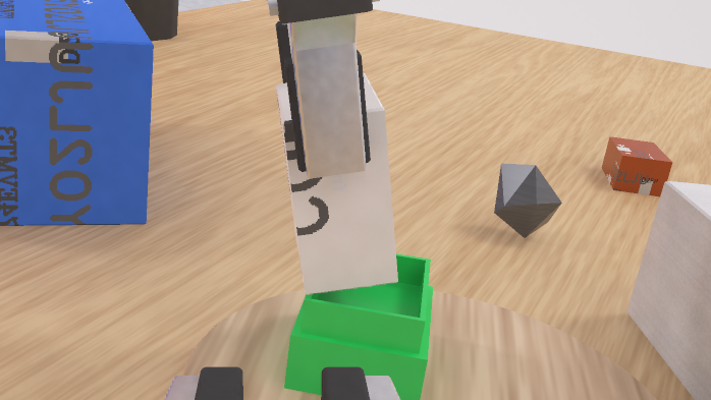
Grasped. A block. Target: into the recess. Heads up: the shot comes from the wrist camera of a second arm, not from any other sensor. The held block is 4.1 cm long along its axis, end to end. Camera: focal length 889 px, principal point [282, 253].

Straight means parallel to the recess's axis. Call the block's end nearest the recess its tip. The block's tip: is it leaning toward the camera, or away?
away
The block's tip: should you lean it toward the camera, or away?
toward
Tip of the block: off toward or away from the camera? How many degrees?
Away, 4°
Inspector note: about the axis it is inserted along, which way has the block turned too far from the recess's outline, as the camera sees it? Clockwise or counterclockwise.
counterclockwise
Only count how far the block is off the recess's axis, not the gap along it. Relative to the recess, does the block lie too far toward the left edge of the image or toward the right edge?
It lies too far toward the left edge.
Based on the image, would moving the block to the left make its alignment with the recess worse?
Yes
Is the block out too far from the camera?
Yes
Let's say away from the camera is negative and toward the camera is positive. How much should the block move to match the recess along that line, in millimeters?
+1 mm
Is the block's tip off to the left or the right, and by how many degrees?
The right, 12°
